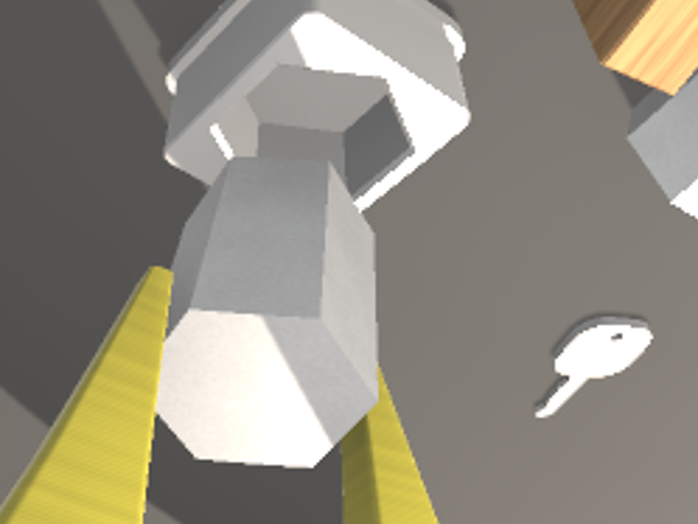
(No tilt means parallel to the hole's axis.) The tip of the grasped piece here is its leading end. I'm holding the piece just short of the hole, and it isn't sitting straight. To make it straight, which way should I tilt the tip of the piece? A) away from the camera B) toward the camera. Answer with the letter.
B

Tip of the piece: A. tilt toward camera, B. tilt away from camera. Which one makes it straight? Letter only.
A

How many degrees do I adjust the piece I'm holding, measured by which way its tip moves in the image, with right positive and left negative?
-3°

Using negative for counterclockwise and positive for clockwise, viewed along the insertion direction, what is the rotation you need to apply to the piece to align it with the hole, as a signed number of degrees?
+8°

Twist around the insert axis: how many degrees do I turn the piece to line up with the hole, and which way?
8°, clockwise

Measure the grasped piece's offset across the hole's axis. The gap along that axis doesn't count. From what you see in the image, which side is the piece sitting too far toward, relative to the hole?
The left

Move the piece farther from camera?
No

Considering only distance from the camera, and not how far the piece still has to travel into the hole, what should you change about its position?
Move it closer to the camera
